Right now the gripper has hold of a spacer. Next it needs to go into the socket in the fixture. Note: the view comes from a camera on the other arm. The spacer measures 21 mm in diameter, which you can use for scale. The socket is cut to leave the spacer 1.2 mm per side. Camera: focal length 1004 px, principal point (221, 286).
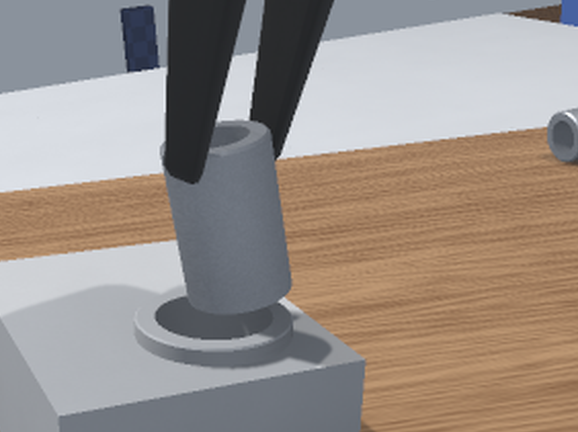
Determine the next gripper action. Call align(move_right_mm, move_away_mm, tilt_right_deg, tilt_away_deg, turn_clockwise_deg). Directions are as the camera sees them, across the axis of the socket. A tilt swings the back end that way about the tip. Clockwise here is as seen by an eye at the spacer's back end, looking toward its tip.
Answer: align(-5.0, -4.5, 10, 4, 0)
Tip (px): (239, 289)
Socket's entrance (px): (213, 315)
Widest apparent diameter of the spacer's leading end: 105 px
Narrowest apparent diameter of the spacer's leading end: 45 px
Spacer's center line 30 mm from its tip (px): (215, 146)
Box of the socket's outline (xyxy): [154, 293, 273, 340]
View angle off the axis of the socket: 67°
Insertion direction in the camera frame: [-0.02, 0.93, 0.37]
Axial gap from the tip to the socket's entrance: 3.9 mm
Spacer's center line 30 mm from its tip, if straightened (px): (244, 141)
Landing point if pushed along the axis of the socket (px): (239, 307)
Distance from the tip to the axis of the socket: 6.7 mm
